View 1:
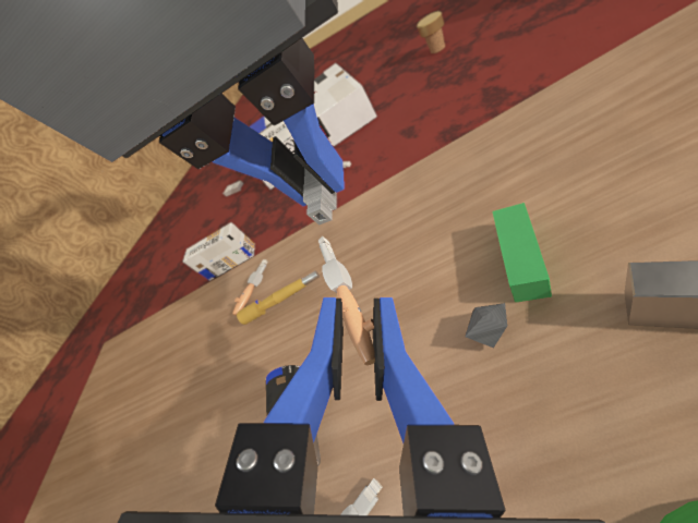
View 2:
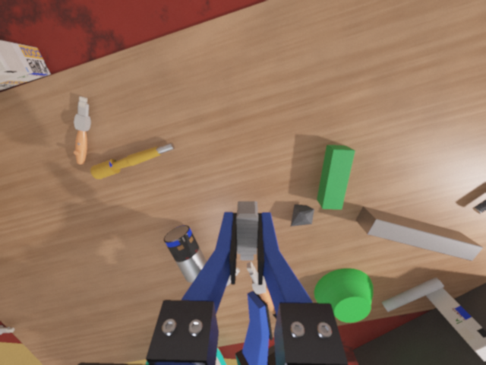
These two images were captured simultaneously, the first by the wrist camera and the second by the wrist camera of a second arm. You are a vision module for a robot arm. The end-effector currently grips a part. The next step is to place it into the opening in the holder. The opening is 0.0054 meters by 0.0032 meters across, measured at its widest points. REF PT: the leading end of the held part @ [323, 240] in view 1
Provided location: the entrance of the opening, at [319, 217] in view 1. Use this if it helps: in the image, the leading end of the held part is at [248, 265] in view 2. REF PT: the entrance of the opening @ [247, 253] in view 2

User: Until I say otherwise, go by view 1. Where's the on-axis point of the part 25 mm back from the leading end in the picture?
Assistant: [340, 285]

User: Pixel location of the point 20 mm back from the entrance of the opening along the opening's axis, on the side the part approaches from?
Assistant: [318, 255]

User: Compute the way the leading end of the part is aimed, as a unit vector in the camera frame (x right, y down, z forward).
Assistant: [-0.32, -0.74, 0.59]

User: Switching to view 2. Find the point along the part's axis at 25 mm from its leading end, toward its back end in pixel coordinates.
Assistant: [261, 287]

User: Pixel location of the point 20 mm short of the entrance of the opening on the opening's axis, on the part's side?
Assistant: [246, 274]

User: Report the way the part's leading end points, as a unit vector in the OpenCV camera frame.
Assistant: [-0.34, -0.78, -0.53]

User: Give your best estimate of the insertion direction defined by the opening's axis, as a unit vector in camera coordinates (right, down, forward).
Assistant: [0.00, -0.84, -0.55]

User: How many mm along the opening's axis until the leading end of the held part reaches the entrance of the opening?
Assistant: 12.1 mm

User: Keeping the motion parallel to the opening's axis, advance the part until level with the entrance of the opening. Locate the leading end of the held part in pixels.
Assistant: [249, 251]

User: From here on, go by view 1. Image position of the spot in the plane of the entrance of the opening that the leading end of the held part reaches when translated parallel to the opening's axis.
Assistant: [323, 217]

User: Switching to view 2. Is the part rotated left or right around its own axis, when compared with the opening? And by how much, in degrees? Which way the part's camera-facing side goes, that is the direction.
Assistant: Unclear from this view: probably between 24° left and 6° right. A closer look or another angle would help.

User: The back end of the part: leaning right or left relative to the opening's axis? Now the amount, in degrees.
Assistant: 19° right

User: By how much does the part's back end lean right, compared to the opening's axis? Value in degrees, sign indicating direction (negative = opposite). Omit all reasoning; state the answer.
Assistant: +19

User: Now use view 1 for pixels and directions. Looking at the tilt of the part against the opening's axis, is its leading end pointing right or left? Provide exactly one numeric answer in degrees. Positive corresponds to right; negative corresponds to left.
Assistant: -17

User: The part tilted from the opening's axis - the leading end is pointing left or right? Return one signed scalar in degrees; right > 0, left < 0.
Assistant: -17
